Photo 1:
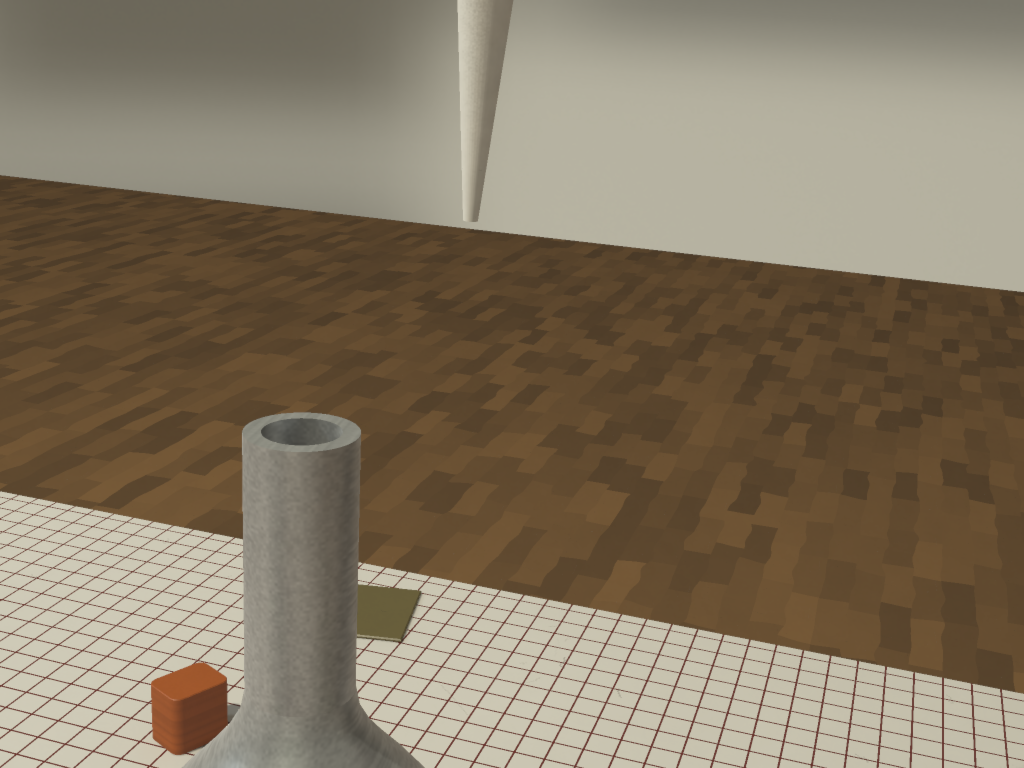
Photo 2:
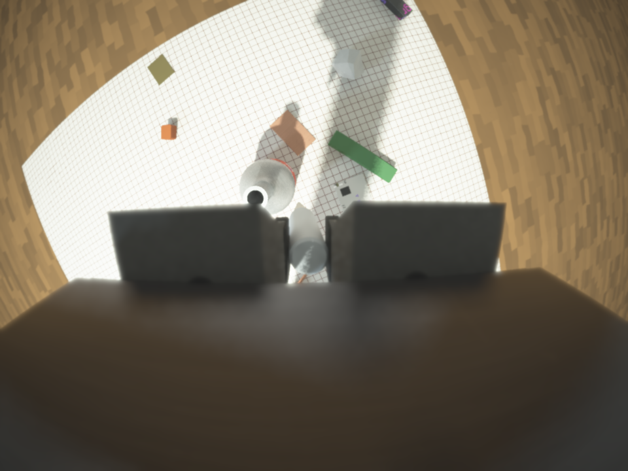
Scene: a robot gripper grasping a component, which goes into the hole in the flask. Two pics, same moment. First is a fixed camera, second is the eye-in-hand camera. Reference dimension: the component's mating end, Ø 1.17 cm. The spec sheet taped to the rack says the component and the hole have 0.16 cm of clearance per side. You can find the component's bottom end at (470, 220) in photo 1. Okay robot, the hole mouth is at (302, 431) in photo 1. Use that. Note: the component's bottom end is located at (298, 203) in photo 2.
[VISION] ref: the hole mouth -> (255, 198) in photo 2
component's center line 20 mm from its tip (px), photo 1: (479, 90)
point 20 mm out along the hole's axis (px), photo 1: (302, 326)
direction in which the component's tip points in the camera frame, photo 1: [-0.08, 0.95, 0.31]
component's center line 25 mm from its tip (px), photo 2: (300, 209)
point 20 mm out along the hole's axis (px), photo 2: (251, 202)
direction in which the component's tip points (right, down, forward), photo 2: [-0.07, -0.26, 0.96]
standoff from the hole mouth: 44.7 mm
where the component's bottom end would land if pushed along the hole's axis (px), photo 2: (298, 195)
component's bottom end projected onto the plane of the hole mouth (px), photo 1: (458, 485)

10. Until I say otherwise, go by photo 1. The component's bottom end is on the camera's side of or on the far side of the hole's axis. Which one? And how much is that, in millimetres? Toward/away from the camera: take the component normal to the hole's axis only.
25.4 mm to the camera's side

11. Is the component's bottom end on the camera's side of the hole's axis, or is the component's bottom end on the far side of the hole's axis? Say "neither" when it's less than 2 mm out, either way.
camera's side

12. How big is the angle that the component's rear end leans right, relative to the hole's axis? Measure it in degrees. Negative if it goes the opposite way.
1

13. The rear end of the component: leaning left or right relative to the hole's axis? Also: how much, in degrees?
1 degree right

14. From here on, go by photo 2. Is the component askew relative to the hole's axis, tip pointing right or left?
left
